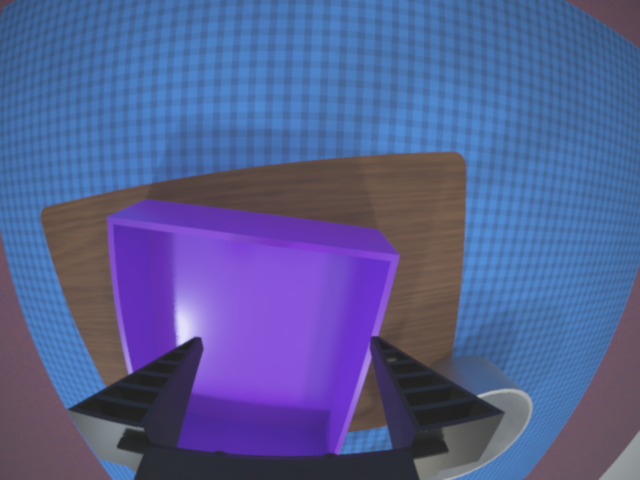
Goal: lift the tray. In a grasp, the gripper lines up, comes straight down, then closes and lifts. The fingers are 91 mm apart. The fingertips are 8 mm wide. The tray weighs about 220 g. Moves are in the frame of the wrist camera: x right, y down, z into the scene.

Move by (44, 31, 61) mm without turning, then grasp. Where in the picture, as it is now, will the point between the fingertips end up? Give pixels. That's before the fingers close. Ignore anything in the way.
(354, 357)

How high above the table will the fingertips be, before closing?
23 mm

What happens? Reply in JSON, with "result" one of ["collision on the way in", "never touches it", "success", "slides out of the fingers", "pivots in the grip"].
{"result": "success"}

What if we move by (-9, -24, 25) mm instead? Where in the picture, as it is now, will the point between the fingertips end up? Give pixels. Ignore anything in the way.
(274, 292)

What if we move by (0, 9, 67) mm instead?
(295, 327)
